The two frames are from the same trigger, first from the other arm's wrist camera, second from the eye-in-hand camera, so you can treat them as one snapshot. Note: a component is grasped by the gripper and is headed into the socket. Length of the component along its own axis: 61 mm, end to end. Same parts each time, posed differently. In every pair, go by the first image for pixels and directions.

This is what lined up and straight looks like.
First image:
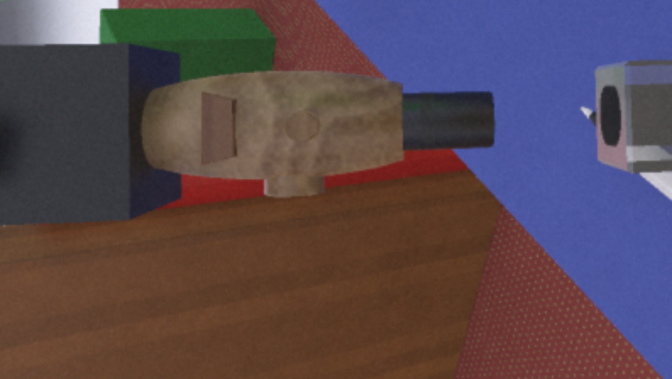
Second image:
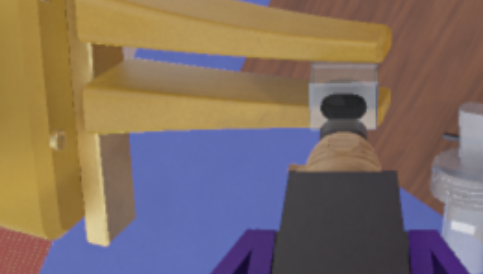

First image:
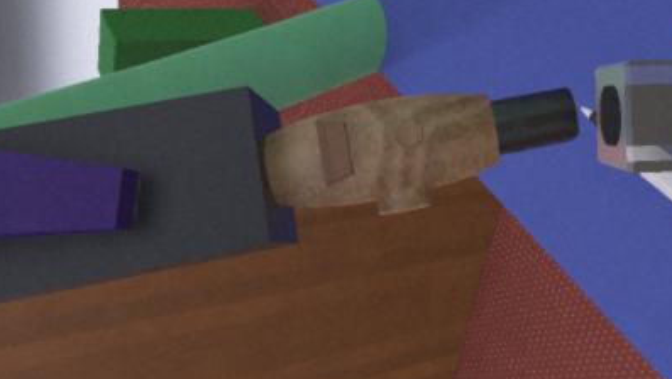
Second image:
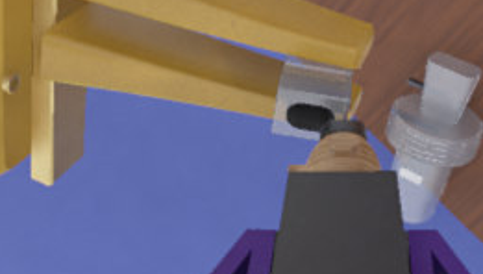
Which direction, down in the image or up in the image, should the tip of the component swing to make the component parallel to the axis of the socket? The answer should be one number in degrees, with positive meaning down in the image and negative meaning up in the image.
9

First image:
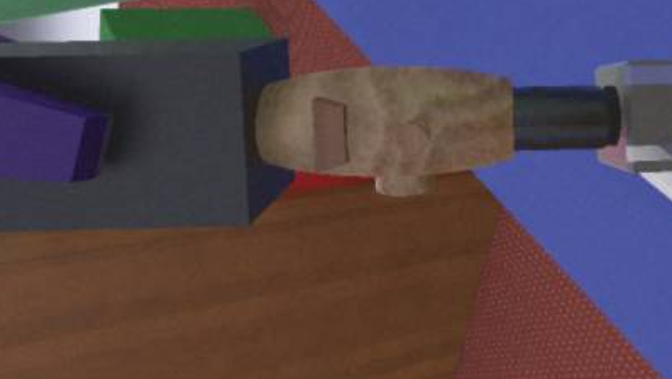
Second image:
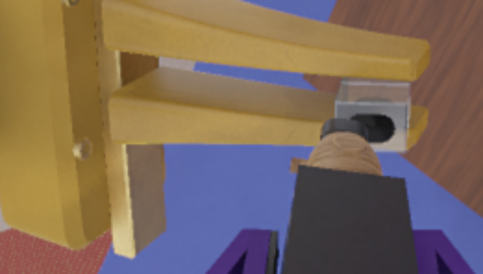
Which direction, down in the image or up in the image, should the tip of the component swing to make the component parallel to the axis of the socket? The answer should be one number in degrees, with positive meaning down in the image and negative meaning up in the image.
0

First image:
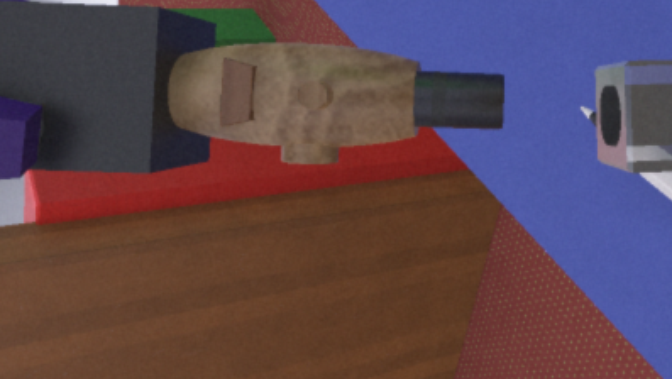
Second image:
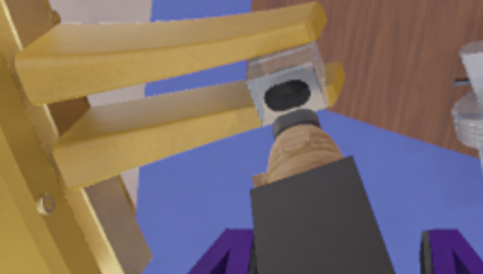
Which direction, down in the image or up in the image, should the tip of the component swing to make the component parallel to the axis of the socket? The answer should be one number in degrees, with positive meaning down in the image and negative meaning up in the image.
-3
